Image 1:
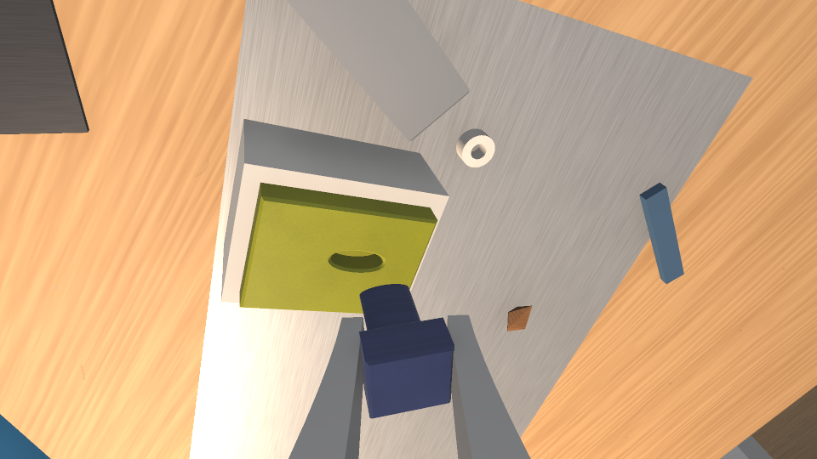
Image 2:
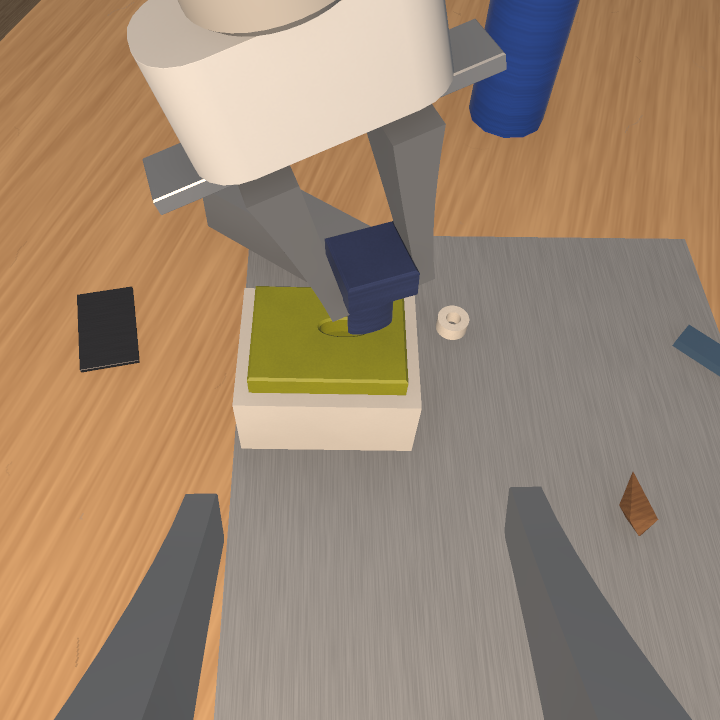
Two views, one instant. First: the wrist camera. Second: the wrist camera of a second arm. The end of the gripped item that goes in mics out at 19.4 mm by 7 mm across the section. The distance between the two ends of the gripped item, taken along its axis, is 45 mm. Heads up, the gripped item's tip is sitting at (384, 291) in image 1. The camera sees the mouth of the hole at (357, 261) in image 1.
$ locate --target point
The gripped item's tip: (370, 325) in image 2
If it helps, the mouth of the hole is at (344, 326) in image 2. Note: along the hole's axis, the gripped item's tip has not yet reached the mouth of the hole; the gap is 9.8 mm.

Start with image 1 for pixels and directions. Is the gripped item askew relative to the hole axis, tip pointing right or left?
right
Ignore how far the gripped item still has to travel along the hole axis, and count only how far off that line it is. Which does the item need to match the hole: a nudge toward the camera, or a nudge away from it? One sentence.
It needs a nudge toward the camera.
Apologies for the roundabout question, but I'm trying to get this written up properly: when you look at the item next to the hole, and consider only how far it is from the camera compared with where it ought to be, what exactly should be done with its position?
Move it closer to the camera
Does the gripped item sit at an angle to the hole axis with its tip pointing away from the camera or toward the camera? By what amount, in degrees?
1° away
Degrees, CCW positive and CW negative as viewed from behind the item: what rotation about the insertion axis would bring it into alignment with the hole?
-19°
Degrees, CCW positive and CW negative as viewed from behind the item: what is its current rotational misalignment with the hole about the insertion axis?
19°
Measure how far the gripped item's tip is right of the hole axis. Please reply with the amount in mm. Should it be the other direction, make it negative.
6.0
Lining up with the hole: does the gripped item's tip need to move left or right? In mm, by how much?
6.0 mm left
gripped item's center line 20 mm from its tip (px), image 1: (395, 328)
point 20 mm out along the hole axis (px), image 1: (368, 295)
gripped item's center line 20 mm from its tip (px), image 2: (370, 295)
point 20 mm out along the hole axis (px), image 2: (345, 298)
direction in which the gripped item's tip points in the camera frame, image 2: [0.00, 0.54, 0.84]
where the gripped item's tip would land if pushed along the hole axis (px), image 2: (368, 338)
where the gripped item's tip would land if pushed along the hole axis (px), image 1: (378, 275)
